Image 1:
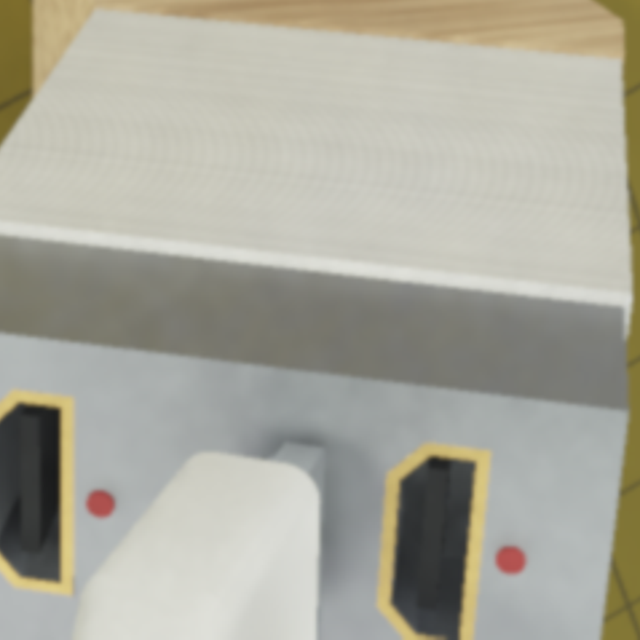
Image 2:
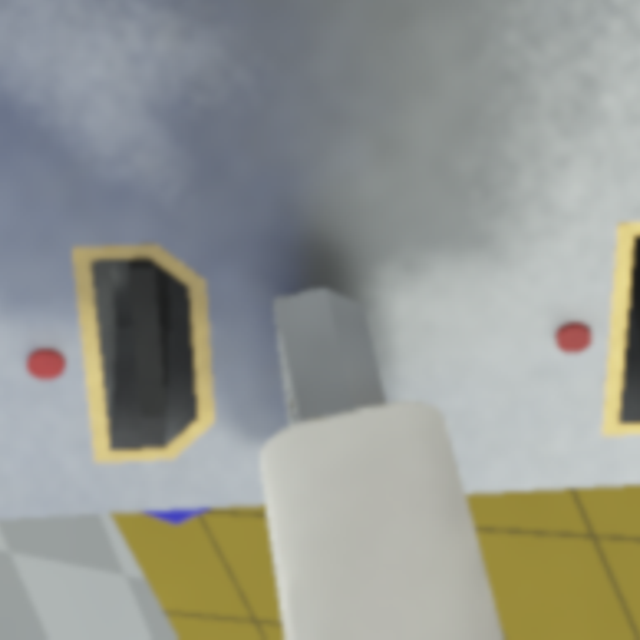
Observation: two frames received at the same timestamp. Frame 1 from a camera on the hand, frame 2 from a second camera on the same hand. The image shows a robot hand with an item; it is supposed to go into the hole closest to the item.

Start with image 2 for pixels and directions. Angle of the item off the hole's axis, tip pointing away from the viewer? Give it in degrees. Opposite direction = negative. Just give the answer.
-8
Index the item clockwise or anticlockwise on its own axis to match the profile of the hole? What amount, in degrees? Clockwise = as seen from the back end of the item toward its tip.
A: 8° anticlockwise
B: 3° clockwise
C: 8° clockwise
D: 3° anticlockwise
B
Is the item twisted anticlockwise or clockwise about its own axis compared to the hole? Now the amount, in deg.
3° anticlockwise
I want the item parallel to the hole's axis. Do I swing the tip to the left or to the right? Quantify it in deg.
9° right
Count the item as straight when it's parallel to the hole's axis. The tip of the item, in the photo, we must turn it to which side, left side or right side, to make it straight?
right
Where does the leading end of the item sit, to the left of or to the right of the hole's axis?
Right
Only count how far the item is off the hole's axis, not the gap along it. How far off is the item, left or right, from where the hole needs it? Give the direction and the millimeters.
9 mm right
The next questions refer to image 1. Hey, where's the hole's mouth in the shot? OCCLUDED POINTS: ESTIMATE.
x=431, y=547
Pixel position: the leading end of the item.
x=291, y=539
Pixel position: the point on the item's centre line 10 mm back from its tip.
x=244, y=611
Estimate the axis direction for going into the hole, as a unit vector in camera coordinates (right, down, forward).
[0.18, -0.34, 0.92]
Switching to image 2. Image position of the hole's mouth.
x=147, y=356
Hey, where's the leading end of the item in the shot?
x=324, y=365
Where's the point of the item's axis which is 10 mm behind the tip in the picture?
x=362, y=533
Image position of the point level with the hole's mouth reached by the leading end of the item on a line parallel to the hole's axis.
x=323, y=347
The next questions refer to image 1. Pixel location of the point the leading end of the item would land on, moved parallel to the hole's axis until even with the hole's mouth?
x=293, y=528
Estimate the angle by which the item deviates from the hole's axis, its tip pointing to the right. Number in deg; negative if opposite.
10
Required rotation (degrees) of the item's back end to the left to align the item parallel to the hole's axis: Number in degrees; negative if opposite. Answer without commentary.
-10
